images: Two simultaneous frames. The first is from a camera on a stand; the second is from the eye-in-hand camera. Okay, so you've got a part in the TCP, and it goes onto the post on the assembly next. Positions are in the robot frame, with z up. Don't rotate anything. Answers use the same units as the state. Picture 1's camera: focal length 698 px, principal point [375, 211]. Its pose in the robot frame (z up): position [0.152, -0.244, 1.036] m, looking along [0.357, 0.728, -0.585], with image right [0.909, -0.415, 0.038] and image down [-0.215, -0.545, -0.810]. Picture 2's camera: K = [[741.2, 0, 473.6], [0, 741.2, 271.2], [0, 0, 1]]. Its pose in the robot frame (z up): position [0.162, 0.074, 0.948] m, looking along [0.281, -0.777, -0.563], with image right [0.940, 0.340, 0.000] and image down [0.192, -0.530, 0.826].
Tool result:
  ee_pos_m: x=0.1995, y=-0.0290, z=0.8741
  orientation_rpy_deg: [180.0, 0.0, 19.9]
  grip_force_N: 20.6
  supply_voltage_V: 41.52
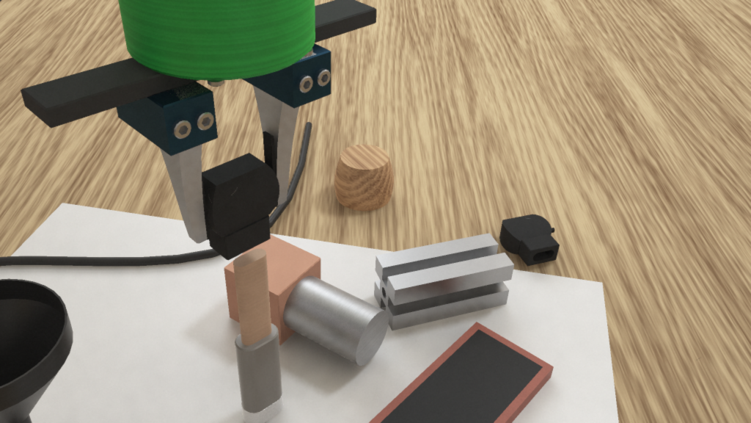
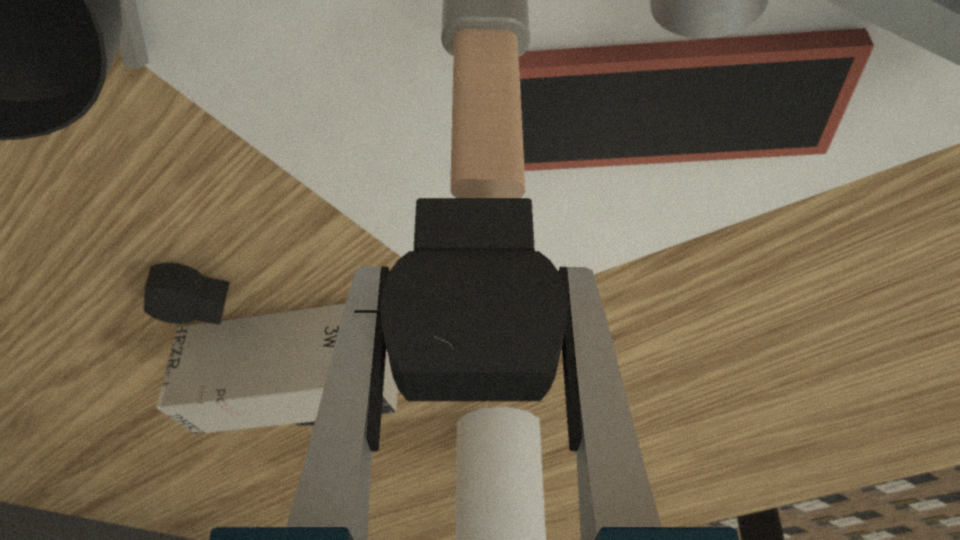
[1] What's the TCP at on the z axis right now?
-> 0.8741 m

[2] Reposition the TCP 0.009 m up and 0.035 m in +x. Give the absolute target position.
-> x=0.2345, y=-0.0290, z=0.8831

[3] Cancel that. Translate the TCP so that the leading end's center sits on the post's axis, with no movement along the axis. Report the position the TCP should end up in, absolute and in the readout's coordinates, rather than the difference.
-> x=0.2026, y=-0.0296, z=0.8741
